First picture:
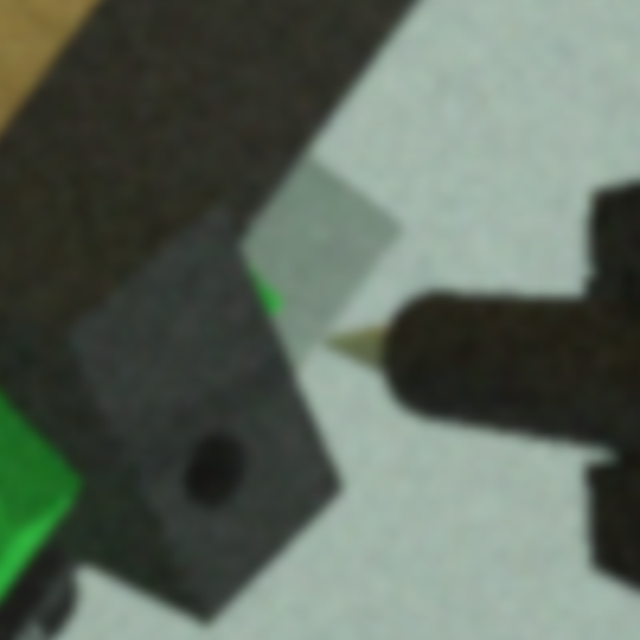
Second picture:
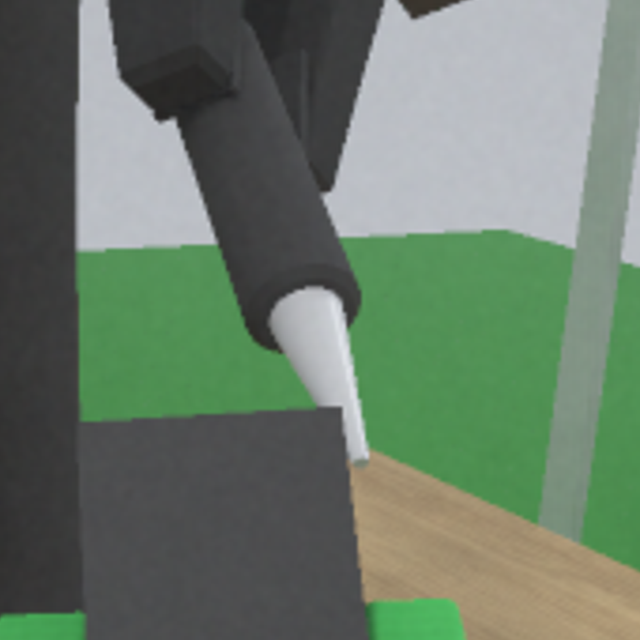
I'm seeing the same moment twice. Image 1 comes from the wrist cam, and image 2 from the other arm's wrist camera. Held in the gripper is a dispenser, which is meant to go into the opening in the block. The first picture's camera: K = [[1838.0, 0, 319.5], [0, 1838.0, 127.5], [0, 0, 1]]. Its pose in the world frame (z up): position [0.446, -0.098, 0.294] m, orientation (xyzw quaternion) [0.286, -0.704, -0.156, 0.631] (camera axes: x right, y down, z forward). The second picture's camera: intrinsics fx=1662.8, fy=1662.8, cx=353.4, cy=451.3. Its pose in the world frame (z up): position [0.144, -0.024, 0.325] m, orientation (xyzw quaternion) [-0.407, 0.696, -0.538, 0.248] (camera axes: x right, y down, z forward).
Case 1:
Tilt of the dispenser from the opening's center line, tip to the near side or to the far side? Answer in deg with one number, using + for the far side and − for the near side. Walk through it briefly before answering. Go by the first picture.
Tip at (330, 343)
30 mm back along its center line: (491, 361)
If it were straight, that would be at (566, 414)
The difference has a component of 70.9 px to the near side
At about 7.08 px/mm, that's 70.9 / 7.08 = 10.0 mm
Its tail end leans asin(10.0 / 30) = 19° that way, so its tip points to the far side
So: 19

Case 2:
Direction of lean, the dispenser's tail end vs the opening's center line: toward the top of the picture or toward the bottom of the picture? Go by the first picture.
Up

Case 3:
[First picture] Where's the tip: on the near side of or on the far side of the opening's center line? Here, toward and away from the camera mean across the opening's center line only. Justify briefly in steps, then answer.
The first picture: tip at (330, 343), opening at (215, 470)
The second picture: tip at (361, 463), opening at (180, 484)
Let g be the gap along the axis, d the offset away from the first picture's camera, and s the offset downward in the first picture
s ≈ -15.4 mm
In the first picture it looks 6.0 mm out along the axis: 0.7 g + 0.71 d + 0.04 s = 6.0
In the second picture it looks 0.7 mm out along the axis: 0.92 g + 0.31 d + 0.24 s = 0.7
Solving: g = 2.5 mm, d = 6.9 mm
So: Far side

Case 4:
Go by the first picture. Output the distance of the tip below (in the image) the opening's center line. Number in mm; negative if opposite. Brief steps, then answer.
Tip at (330, 343), opening at (215, 470)
Gap along the axis ≈ 2.4 mm
Pushed straight in, it lands at (313, 338)
Its miss has a component of 157.1 px toward the top of the picture
Scale that way ≈ 10.23 px/mm
Offset = 157.1 / 10.23 = 15.4 mm
So: -15.4
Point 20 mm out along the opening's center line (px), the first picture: (360, 528)
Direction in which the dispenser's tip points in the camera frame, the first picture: [-0.46, 0.05, 0.89]
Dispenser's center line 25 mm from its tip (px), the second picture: (293, 282)
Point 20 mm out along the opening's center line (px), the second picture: (166, 284)
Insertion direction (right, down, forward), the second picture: [0.11, 0.91, -0.40]
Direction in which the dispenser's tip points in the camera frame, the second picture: [0.27, 0.72, -0.64]
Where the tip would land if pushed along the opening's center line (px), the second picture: (364, 487)

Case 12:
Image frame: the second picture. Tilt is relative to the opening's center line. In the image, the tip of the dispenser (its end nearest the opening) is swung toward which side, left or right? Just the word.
right
